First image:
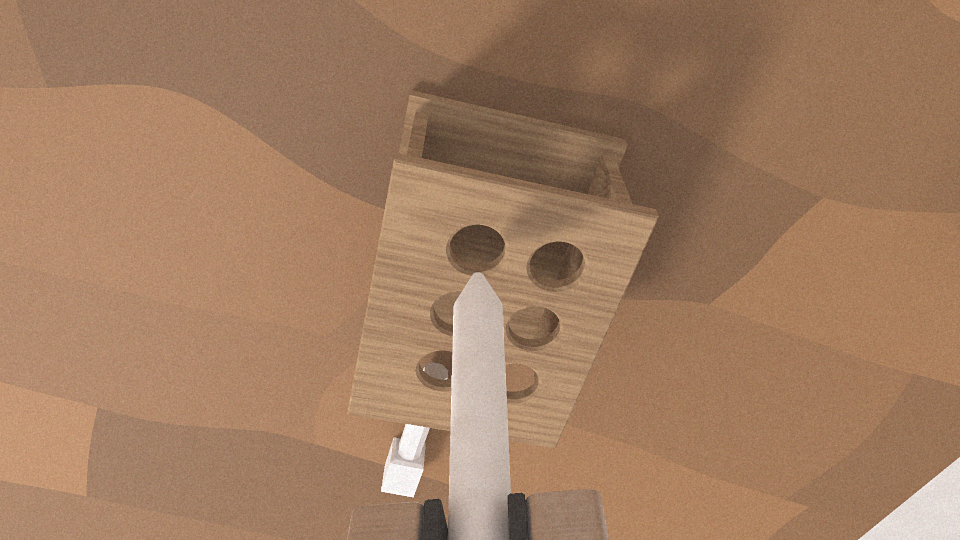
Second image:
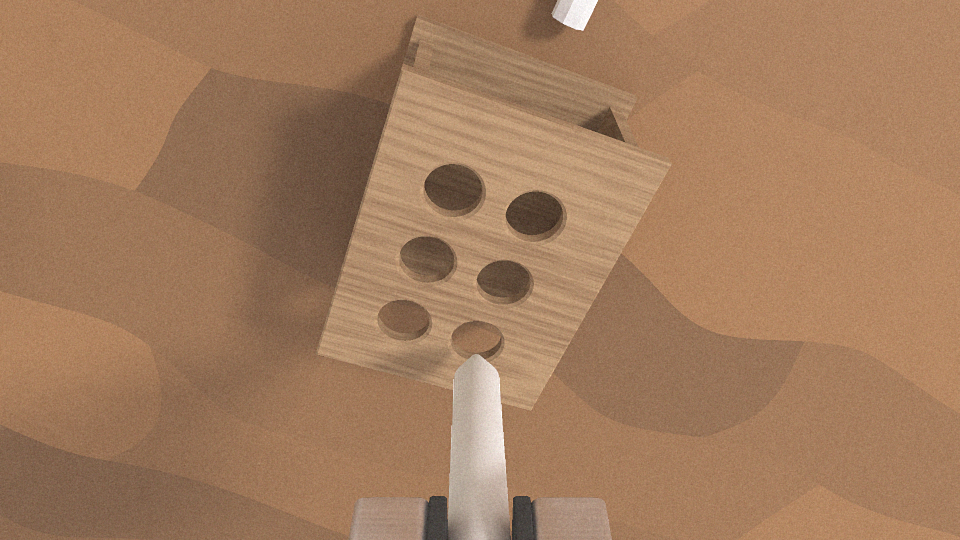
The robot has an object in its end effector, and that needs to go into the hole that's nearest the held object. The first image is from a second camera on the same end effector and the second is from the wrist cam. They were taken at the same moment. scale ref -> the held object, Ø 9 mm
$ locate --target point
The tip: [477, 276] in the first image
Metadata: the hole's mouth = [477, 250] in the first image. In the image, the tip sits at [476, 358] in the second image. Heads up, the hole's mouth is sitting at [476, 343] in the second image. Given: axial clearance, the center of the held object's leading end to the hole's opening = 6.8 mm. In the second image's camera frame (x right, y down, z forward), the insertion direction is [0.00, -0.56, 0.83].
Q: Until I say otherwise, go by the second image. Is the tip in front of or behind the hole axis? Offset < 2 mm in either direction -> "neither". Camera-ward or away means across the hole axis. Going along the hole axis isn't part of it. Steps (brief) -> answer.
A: The second image: tip at [476, 358], hole at [476, 343]
The first image: tip at [477, 276], hole at [477, 250]
Let g be the gap along the axis, d the offset away from the second image's camera, and s the offset to the right in the second image
s ≈ 0.0 mm
In the second image it looks 3.3 mm out along the axis: 0.65 g + 0.76 d = 3.3
In the first image it looks 4.9 mm out along the axis: 0.54 g - 0.84 d + 0.09 s = 4.9
Solving: g = 6.8 mm, d = -1.5 mm
Answer: neither
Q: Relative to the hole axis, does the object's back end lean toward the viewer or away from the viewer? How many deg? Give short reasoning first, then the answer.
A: Tip at [476, 358]
30 mm back along its center line: [477, 451]
If it were straight, that would be at [475, 476]
The difference has a component of 22.7 px toward the viewer
At about 3.95 px/mm, that's 22.7 / 3.95 = 5.7 mm
Its back end leans asin(5.7 / 30) = 11° that way, so its tip points away from the viewer
Answer: 11° toward
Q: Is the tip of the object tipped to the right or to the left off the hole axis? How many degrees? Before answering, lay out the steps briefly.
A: Tip at [476, 358]
30 mm back along its center line: [477, 451]
If it were straight, that would be at [475, 476]
The difference has a component of 2.0 px to the right
At about 5.94 px/mm, that's 2.0 / 5.94 = 0.3 mm
Its back end leans asin(0.3 / 30) = 1° that way, so its tip points to the left
Answer: 1° left
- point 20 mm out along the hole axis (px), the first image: [477, 313]
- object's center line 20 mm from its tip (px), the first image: [478, 361]
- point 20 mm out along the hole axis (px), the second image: [475, 410]
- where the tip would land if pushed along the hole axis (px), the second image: [476, 337]
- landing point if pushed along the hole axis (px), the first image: [477, 257]
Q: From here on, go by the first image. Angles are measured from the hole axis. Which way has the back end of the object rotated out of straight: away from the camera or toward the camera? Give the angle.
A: Away from the camera, 11°
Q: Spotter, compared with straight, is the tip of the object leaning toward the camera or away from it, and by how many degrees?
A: Toward the camera, 11°
